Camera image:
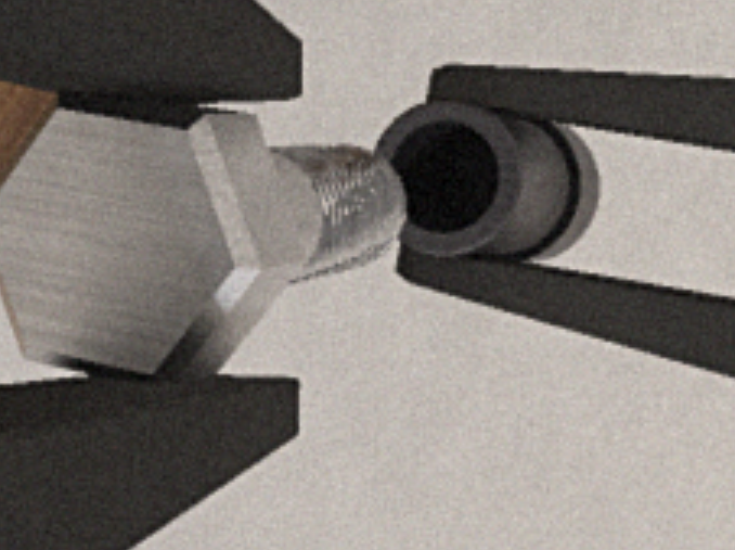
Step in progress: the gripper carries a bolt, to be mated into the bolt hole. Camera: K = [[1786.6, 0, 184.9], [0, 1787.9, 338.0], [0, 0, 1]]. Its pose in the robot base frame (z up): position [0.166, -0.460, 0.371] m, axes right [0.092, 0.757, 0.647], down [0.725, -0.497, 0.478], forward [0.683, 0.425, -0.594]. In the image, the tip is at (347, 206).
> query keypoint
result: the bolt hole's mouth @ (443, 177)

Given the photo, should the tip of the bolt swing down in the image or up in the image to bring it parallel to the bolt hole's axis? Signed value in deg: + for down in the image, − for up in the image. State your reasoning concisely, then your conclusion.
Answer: Tip at (347, 206)
50 mm back along its center line: (139, 236)
If it were straight, that would be at (149, 193)
The difference has a component of 42.6 px down in the image
At about 14.44 px/mm, that's 42.6 / 14.44 = 3.0 mm
Its tail end leans asin(3.0 / 50) = 3° that way, so its tip points up in the image
Answer: 3

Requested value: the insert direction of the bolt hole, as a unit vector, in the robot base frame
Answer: [0.63, 0.69, -0.35]

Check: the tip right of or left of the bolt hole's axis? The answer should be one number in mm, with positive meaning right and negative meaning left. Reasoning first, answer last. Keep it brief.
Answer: Tip at (347, 206), bolt hole at (443, 177)
Gap along the axis ≈ 30.3 mm
Pushed straight in, it lands at (422, 210)
Its miss has a component of 20.8 px left
Scale that way ≈ 8.86 px/mm
Offset = 20.8 / 8.86 = 2.3 mm
Answer: -2.3

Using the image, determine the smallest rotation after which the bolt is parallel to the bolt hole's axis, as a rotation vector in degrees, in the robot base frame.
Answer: [0, -1, -3]

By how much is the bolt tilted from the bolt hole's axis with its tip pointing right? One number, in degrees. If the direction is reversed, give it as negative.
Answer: 1

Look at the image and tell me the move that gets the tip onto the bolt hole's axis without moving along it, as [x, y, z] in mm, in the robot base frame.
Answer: [-3.2, 3.0, 0.3]

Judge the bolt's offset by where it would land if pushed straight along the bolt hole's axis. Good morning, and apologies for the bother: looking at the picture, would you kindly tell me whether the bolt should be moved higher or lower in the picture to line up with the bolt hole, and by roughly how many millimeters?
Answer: Higher, by 3.7 mm

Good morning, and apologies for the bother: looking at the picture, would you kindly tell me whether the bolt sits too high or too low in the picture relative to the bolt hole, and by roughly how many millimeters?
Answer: Too low, by 3.7 mm
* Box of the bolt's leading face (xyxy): [290, 145, 406, 266]
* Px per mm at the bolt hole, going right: 8.9
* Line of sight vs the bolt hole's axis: 13°
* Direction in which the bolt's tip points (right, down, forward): [0.37, -0.11, 0.92]
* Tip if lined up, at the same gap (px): (371, 166)
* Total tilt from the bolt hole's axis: 4°
